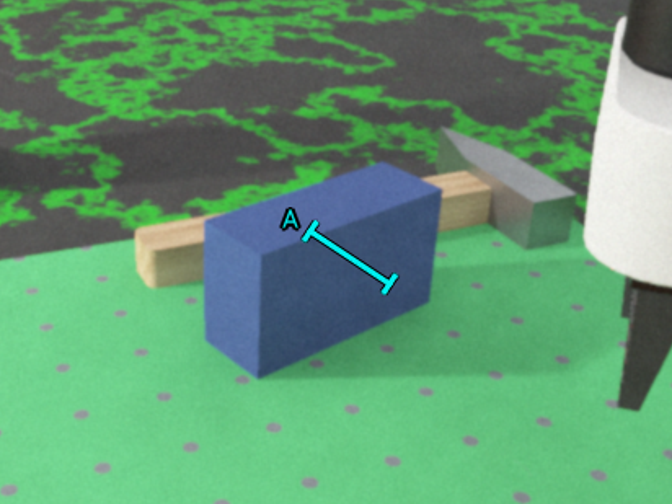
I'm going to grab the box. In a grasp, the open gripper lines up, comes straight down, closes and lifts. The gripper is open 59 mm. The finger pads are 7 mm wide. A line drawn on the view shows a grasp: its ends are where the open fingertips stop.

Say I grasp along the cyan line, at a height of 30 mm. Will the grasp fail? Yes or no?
No
